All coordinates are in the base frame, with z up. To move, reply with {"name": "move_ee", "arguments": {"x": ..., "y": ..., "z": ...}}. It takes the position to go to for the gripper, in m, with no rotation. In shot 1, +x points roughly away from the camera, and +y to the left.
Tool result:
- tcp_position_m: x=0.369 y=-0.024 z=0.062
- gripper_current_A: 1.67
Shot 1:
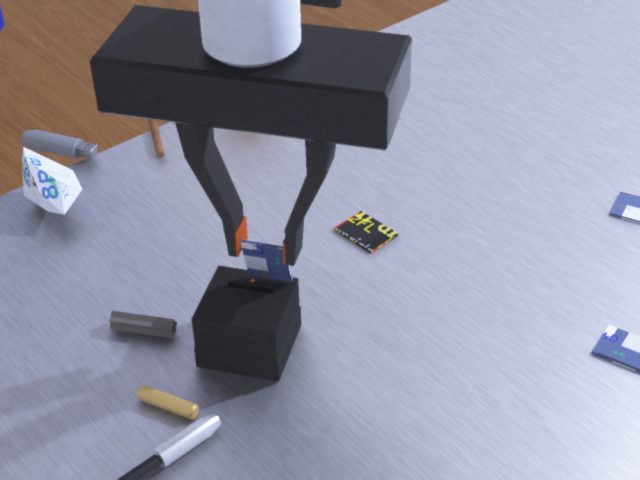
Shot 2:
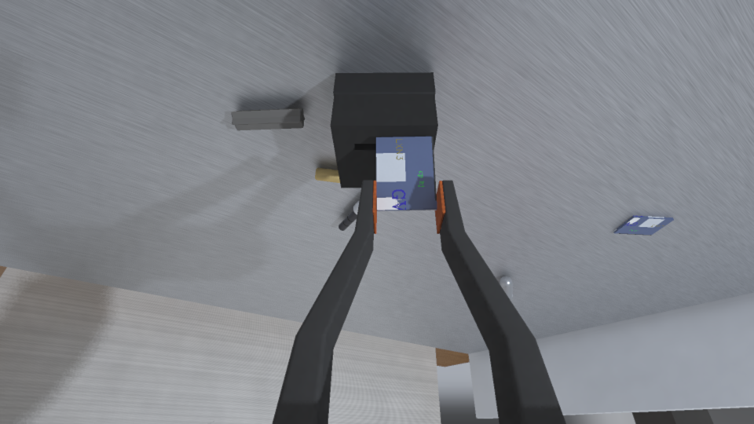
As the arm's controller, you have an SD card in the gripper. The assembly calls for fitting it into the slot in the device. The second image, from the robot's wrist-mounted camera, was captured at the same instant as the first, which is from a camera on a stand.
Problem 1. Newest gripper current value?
1.67 A
